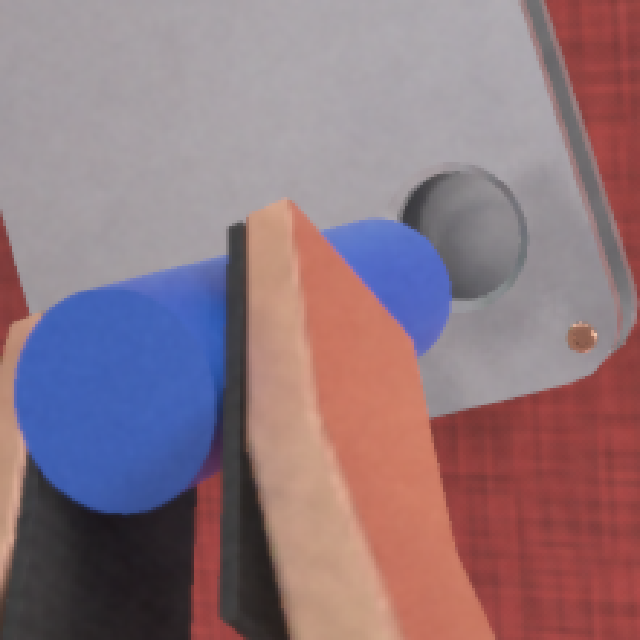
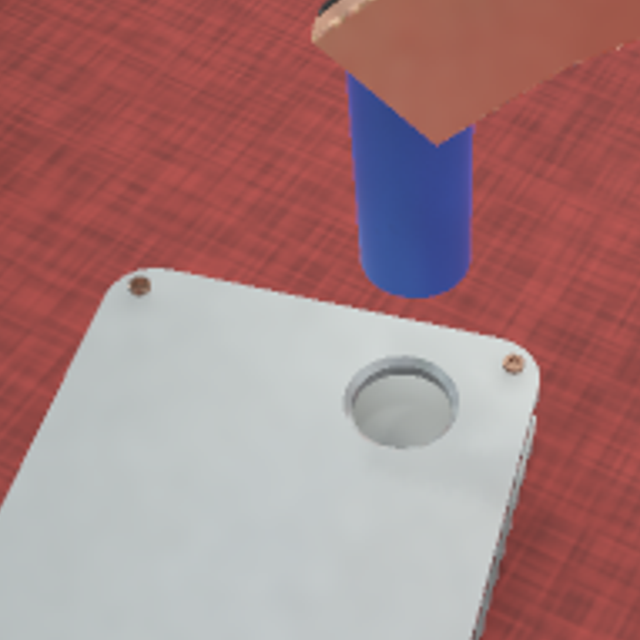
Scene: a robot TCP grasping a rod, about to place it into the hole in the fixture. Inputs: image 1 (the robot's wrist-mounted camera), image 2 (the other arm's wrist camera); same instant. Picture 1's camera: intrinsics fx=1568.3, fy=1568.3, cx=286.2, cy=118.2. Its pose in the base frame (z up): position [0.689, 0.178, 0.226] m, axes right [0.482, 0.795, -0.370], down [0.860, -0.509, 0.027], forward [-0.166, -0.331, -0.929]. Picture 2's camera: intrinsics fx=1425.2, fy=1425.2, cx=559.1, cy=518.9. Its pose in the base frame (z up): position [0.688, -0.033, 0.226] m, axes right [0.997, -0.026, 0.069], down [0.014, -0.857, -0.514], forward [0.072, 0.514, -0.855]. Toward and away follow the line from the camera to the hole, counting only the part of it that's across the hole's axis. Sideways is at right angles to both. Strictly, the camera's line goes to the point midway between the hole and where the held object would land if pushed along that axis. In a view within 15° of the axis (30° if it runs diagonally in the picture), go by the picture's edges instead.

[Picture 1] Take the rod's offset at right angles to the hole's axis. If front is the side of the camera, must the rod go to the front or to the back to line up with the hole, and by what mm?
To the back, 0.8 mm.
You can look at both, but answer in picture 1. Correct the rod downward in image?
No
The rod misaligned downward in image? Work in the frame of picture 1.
Yes
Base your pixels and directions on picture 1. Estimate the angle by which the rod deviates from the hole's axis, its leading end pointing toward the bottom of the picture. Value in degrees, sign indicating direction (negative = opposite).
0
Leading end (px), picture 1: (378, 293)
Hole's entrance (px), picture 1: (454, 237)
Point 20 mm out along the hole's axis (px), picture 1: (410, 252)
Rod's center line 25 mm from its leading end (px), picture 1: (301, 324)
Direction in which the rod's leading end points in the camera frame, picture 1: [0.36, -0.02, 0.93]
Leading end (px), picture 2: (415, 256)
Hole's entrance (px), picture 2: (401, 402)
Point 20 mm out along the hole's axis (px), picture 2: (398, 331)
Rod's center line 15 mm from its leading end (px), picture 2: (413, 186)
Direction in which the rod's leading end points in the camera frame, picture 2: [-0.07, 0.52, 0.85]
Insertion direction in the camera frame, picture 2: [-0.07, 0.51, 0.85]
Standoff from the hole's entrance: 38.6 mm
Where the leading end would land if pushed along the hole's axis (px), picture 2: (419, 401)
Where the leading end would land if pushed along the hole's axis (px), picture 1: (467, 256)
